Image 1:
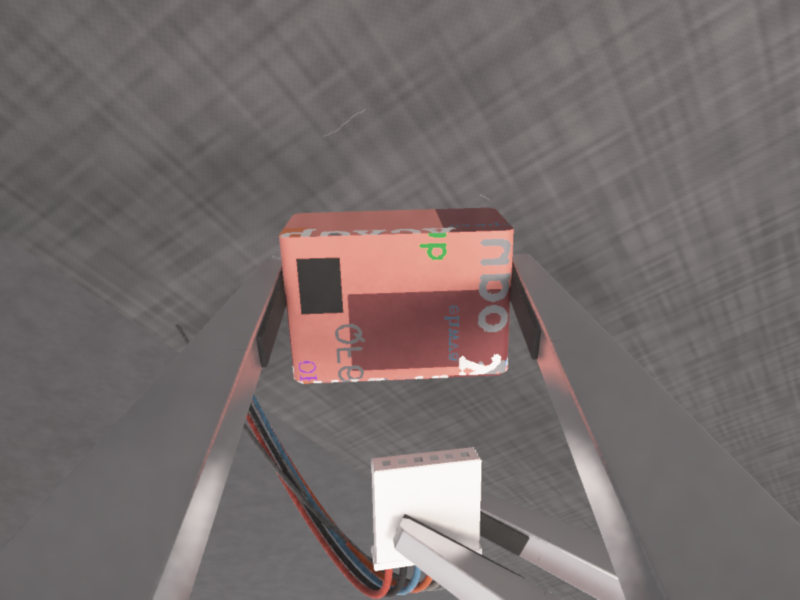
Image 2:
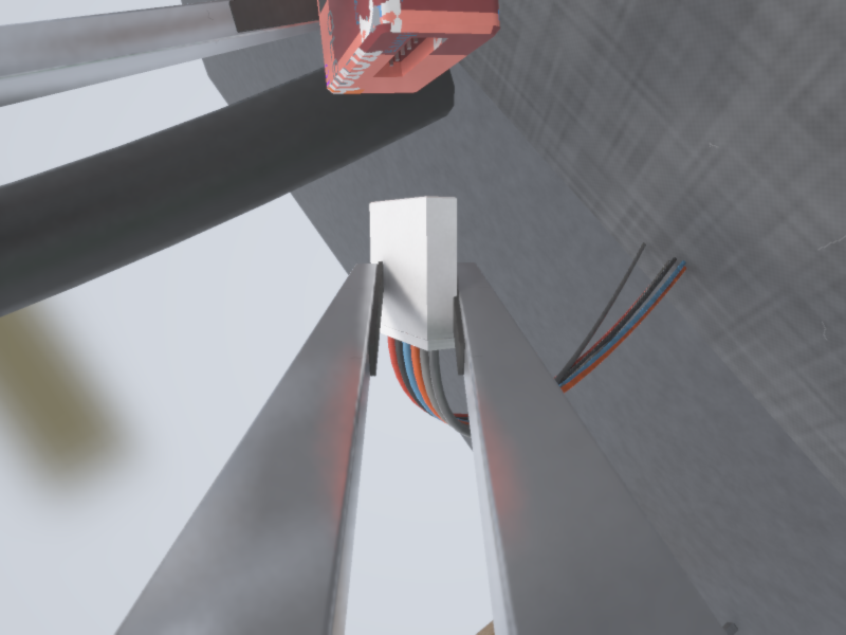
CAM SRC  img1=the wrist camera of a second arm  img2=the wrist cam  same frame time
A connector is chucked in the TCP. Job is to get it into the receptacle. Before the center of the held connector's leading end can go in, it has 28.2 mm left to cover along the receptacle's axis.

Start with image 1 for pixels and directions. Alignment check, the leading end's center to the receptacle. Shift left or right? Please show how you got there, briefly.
Leading end at [426, 458], receptacle at [427, 359]
Gap along the axis ≈ 28.2 mm
Pushed straight in, it lands at [424, 362]
Its miss has a component of 2.6 px left
Scale that way ≈ 4.04 px/mm
Offset = 2.6 / 4.04 = 0.6 mm
So: right
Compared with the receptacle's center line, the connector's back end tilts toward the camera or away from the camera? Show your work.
Leading end at [426, 458]
10 mm back along its center line: [426, 491]
If it were straight, that would be at [426, 489]
The difference has a component of 2.1 px toward the camera
At about 2.51 px/mm, that's 2.1 / 2.51 = 0.8 mm
Its back end leans asin(0.8 / 10) = 5° that way, so its leading end points away from the camera
So: toward
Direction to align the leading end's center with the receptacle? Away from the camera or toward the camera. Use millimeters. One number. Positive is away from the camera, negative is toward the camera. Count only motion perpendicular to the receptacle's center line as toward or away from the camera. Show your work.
Image 1: leading end at [426, 458], receptacle at [427, 359]
Image 2: leading end at [409, 199], receptacle at [406, 59]
Let g be the gap along the axis, d the offset away from image 1's camera, and s the offset to the right in image 1
s ≈ -0.6 mm
In image 1 it looks 26.1 mm out along the axis: 0.89 g - 0.45 d = 26.1
In image 2 it looks -2.1 mm across the axis (right is positive): 0.96 d + 0.26 s = -2.1
Solving: g = 28.3 mm, d = -2.0 mm
So: 2.0
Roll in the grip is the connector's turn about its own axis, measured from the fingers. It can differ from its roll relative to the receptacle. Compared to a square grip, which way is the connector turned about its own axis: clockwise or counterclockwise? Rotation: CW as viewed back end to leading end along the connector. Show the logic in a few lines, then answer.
Across its leading end, its midline runs from [372, 464] to [477, 452]
Square in the fingers, that would run from [375, 451] to [479, 466]
So it's rolled about 26° clockwise
So: clockwise
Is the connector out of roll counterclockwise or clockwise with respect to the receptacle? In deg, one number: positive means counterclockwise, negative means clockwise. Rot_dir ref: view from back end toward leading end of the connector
-8
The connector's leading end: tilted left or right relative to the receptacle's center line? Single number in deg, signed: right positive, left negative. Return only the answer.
0
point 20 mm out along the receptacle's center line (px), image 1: [428, 427]
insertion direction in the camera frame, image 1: [-0.02, -0.94, -0.35]
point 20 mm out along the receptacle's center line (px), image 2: [415, 159]
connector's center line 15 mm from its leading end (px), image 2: [410, 270]
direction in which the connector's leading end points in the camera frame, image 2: [-0.01, -0.99, -0.14]
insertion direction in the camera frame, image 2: [-0.09, -0.98, -0.15]
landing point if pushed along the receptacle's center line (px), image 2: [396, 60]
